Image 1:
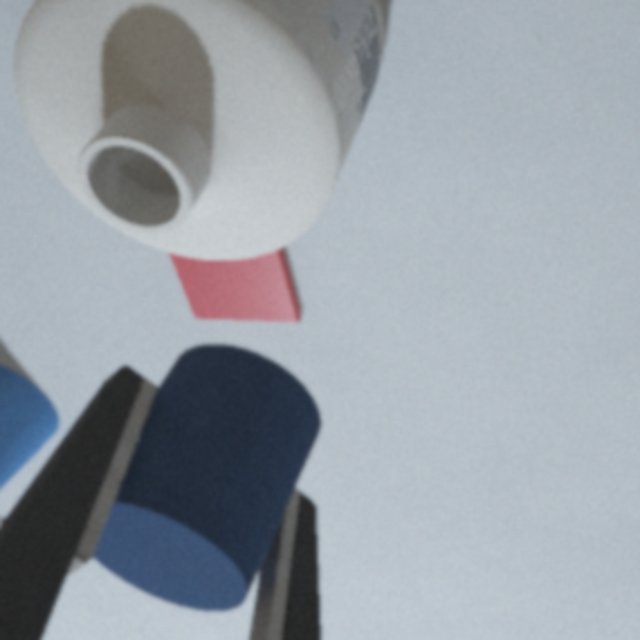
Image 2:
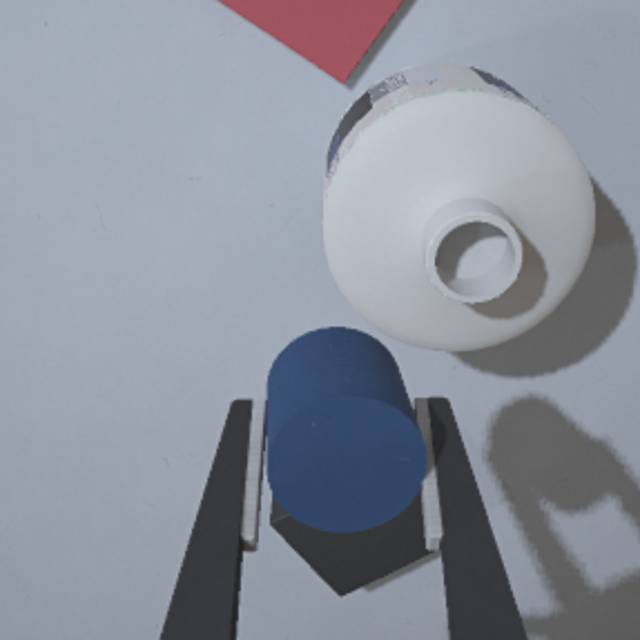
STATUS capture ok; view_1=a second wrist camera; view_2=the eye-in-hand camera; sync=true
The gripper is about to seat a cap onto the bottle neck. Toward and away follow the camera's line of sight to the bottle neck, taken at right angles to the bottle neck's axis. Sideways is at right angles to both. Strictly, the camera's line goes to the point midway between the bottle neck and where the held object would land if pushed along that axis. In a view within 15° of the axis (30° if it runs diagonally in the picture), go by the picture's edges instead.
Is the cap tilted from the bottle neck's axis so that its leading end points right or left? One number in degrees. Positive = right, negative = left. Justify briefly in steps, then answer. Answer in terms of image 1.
Leading end at (246,399)
20 mm back along its center line: (187,506)
If it were straight, that would be at (201,510)
The difference has a component of 13.2 px left
At about 7.21 px/mm, that's 13.2 / 7.21 = 1.8 mm
Its tail end leans asin(1.8 / 20) = 5° that way, so its leading end points right
Answer: 5
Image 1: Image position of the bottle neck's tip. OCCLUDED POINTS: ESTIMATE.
(133,188)
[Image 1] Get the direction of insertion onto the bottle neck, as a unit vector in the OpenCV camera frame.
[0.19, -0.67, 0.72]
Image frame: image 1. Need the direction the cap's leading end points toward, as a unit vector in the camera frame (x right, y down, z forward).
[0.29, -0.65, 0.70]
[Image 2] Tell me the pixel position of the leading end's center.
(334,388)
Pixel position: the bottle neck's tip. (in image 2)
(475,259)
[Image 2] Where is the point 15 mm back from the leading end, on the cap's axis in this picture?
(340,427)
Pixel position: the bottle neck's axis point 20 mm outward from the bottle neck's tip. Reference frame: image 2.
(490,297)
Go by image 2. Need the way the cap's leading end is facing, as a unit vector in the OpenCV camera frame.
[-0.08, -0.27, 0.96]
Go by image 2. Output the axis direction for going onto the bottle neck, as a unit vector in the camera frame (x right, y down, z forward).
[-0.01, -0.34, 0.94]
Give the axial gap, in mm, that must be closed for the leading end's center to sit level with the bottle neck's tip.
32.7 mm
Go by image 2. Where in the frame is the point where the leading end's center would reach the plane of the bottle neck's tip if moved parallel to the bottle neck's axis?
(334,313)
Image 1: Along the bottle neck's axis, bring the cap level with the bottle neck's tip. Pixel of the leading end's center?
(300,266)
